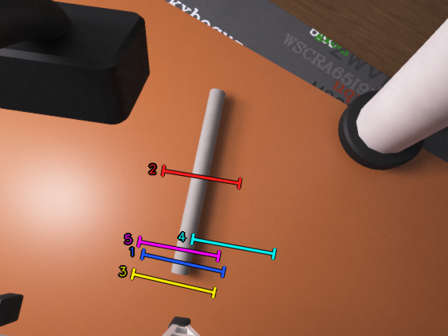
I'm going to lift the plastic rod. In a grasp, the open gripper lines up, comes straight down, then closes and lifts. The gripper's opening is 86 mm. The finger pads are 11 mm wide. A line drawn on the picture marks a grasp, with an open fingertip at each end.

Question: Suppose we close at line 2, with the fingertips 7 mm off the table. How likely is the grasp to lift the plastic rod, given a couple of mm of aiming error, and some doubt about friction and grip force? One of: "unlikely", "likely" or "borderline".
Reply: likely
